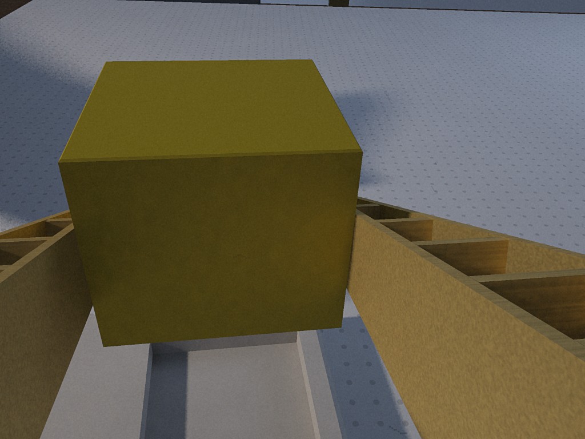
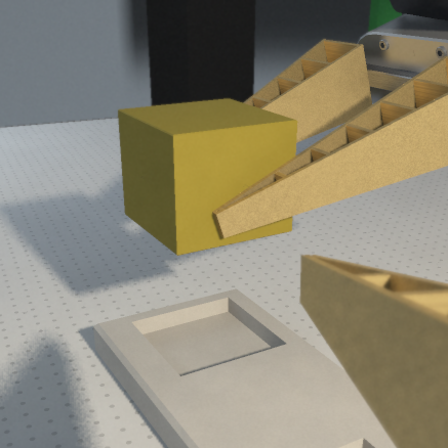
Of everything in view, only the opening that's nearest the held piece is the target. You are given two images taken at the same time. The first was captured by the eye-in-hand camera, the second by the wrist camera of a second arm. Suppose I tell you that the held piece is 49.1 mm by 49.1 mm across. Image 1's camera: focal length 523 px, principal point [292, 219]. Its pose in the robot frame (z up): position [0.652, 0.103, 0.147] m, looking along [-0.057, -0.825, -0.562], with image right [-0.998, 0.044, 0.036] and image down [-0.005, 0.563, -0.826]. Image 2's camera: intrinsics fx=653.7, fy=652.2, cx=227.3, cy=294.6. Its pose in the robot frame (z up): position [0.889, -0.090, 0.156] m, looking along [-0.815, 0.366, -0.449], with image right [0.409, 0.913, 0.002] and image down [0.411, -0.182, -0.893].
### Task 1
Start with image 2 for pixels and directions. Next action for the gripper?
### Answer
It's lined up and straight, so push it straight in.
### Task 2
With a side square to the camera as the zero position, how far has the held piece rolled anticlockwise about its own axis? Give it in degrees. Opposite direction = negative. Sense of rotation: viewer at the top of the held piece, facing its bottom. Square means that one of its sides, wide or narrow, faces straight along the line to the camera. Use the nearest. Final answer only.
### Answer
27.8
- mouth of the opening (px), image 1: [228, 393]
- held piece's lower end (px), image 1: [222, 263]
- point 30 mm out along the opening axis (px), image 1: [224, 322]
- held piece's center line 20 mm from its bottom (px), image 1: [218, 194]
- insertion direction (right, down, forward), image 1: [-0.04, 0.83, 0.56]
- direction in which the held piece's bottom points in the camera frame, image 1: [-0.03, 0.83, 0.56]
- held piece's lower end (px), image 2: [205, 223]
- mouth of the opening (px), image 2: [207, 332]
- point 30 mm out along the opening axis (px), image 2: [206, 269]
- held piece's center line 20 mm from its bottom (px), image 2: [205, 174]
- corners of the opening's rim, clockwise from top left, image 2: [131, 322], [228, 297], [287, 343], [180, 376]
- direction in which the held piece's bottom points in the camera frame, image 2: [0.00, 0.89, 0.45]
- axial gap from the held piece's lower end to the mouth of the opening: 50.2 mm
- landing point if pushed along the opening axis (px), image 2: [207, 332]
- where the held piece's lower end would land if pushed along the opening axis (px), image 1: [228, 394]
